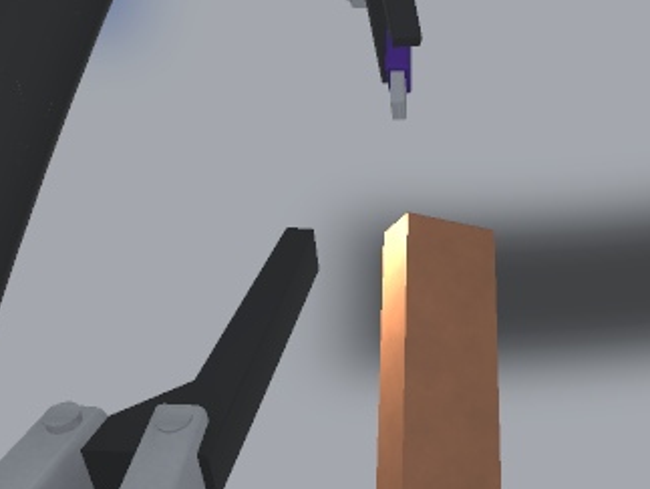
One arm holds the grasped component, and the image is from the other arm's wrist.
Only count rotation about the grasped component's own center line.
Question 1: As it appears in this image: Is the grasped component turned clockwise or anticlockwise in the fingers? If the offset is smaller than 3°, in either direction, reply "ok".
Anticlockwise
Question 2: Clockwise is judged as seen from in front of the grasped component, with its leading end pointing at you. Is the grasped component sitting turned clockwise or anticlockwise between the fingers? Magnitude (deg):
13° anticlockwise
